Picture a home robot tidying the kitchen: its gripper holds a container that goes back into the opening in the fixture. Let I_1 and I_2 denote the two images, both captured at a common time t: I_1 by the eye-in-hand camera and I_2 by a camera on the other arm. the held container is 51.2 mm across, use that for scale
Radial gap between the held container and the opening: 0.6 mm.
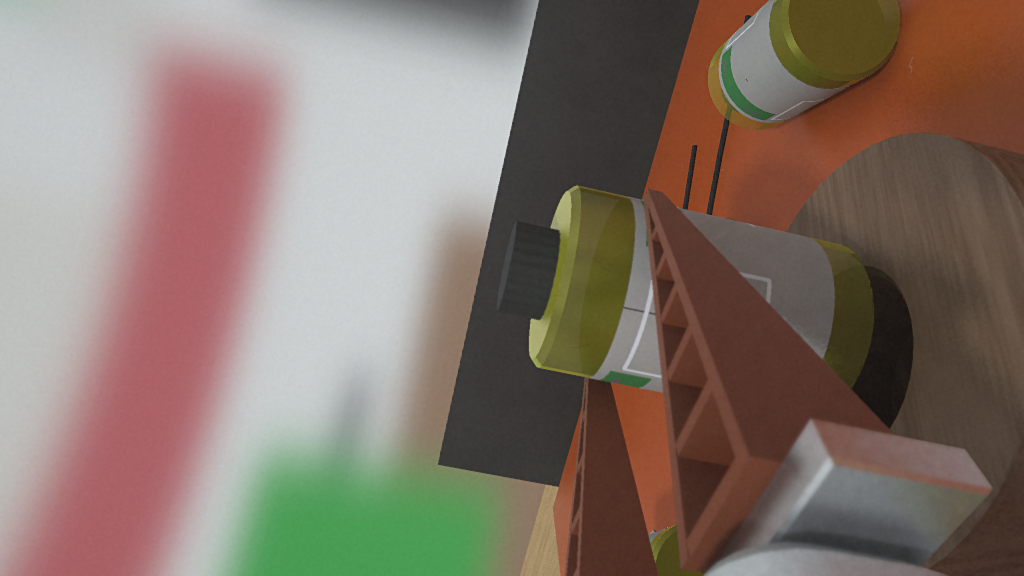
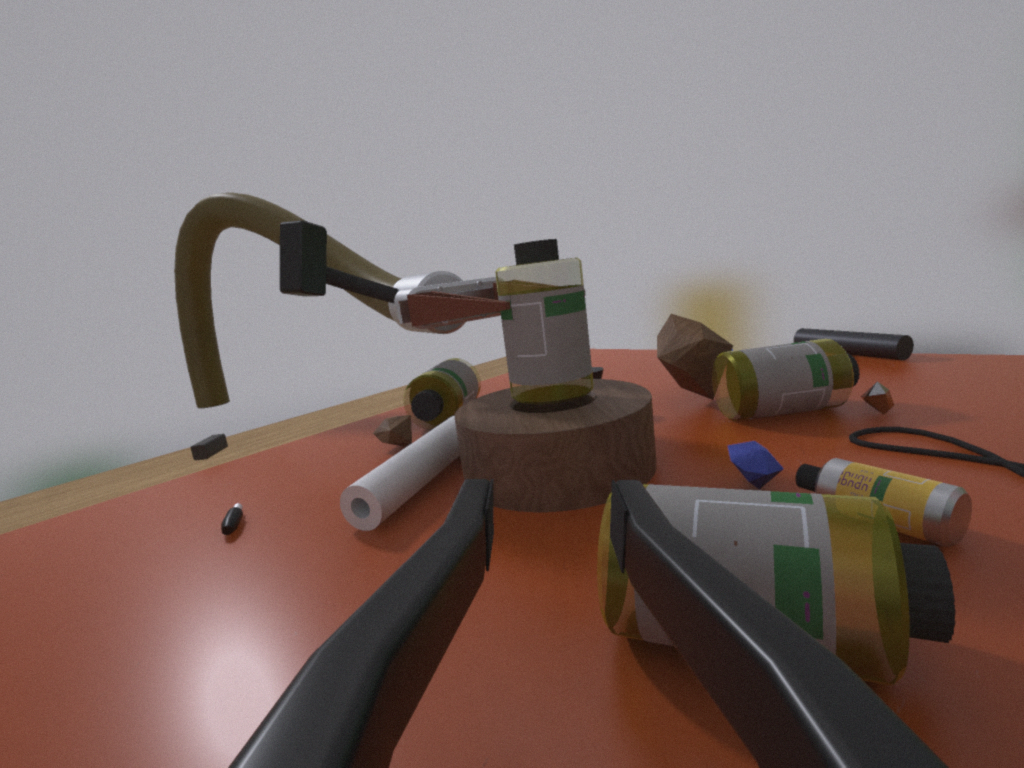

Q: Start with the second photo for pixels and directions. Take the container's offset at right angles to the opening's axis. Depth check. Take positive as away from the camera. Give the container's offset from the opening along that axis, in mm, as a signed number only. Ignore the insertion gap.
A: -8.0
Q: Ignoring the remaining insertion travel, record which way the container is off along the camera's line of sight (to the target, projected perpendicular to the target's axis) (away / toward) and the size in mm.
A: Toward, 8.0 mm
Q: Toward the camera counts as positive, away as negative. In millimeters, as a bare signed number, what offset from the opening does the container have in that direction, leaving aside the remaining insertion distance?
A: 8.0
